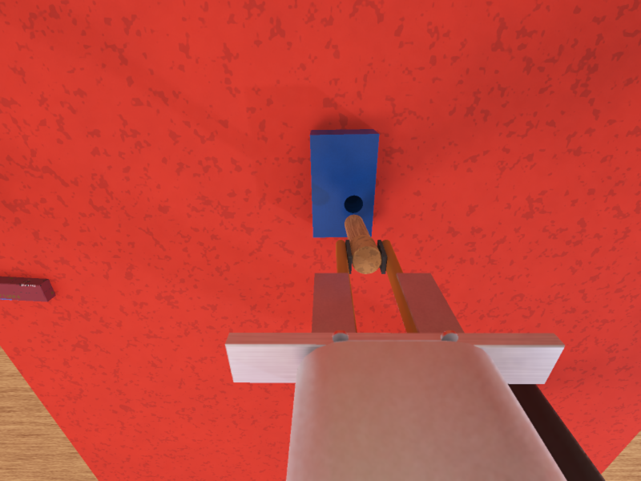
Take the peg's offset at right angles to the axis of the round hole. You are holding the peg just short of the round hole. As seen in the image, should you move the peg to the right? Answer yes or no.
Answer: Yes

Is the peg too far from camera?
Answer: Yes

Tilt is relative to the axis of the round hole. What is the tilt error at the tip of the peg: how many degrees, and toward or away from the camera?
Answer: 8° away from the camera
